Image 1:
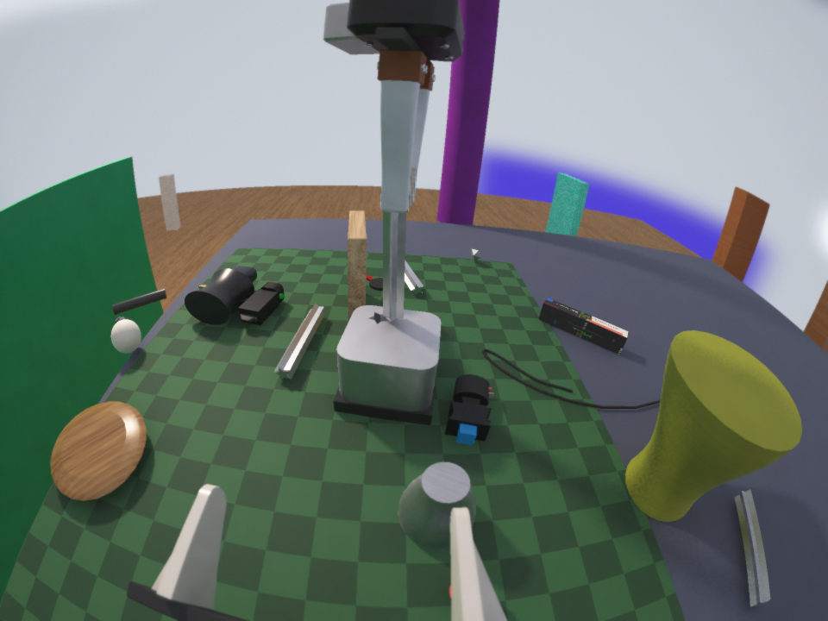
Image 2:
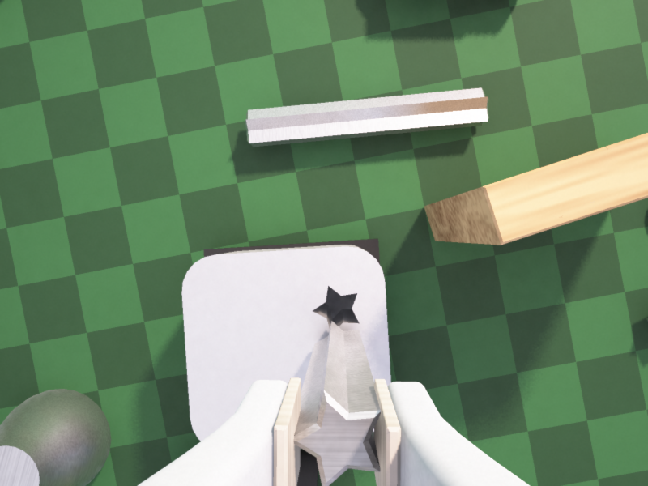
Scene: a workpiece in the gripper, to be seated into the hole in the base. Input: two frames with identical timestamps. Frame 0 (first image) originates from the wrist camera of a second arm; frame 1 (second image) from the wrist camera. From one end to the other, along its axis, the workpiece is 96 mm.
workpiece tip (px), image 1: x=393, y=316
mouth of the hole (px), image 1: x=379, y=317
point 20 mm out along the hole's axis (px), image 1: x=380, y=293
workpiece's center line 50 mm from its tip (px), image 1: x=394, y=251
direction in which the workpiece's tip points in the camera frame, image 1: [-0.04, 0.85, 0.53]
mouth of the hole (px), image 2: x=337, y=309
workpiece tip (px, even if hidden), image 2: x=339, y=343
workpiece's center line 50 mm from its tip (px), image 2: x=339, y=376
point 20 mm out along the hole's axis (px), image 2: x=337, y=318
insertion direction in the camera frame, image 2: [0.02, -0.02, 1.00]
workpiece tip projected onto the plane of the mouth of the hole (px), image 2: x=339, y=341
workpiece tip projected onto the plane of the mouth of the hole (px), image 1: x=393, y=319
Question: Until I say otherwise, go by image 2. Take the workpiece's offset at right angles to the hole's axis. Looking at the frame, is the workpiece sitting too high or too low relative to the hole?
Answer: Too low
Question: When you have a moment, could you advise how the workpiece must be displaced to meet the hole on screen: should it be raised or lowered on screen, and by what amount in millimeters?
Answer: Raised, 10.6 mm
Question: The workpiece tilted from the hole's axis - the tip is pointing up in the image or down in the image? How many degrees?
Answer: down, 3 deg
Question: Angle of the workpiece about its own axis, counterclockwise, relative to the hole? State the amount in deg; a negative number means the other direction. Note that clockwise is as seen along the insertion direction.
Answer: -4
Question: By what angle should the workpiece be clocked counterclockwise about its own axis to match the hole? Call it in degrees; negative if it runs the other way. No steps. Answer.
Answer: +4
